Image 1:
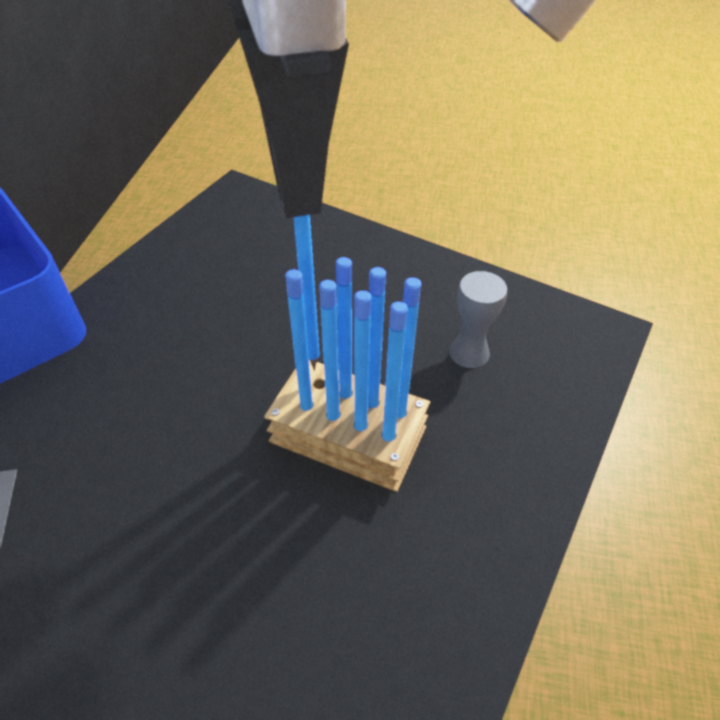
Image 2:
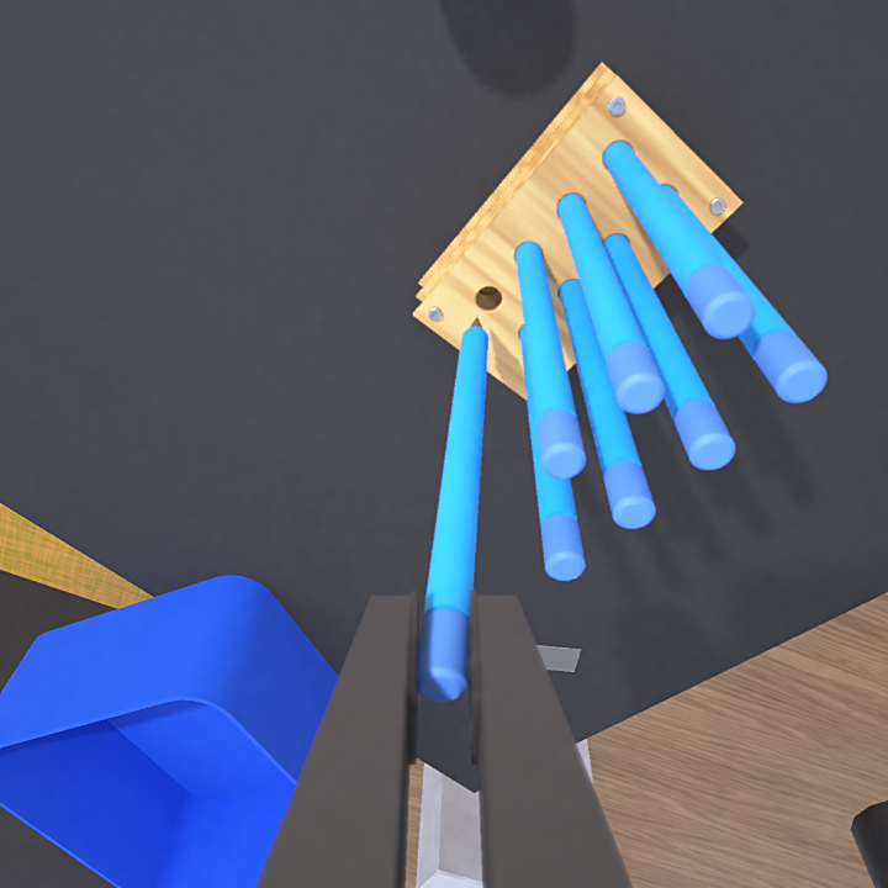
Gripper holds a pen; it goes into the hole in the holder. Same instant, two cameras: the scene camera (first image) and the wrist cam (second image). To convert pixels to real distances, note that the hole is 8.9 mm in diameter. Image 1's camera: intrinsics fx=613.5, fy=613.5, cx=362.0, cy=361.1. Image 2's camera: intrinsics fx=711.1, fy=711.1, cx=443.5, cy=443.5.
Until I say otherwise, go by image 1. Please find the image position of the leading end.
(314, 370)

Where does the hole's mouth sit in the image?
(319, 383)

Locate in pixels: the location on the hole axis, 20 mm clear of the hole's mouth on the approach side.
(318, 364)

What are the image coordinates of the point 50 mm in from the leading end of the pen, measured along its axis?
(309, 315)

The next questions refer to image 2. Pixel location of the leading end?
(477, 318)

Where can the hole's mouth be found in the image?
(489, 299)

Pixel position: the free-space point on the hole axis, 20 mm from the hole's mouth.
(489, 325)

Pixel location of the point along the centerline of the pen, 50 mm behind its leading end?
(469, 396)

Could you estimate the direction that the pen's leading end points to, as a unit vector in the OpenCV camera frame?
[0.08, -0.56, 0.82]

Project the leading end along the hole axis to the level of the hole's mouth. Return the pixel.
(477, 305)

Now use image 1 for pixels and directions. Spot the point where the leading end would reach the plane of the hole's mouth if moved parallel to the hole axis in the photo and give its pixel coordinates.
(315, 379)

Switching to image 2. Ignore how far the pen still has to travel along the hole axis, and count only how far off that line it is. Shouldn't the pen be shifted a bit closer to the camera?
Yes

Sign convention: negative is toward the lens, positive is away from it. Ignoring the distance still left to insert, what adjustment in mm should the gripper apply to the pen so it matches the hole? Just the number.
-2.1

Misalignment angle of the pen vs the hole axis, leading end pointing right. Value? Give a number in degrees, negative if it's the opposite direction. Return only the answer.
2

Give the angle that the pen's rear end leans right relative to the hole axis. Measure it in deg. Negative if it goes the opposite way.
-2

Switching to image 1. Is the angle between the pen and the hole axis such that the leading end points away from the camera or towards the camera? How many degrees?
Towards, 2°

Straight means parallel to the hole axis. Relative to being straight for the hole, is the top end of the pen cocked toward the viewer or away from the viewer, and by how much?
Away from the viewer, 2°

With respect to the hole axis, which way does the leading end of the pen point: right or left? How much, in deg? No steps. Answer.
0°
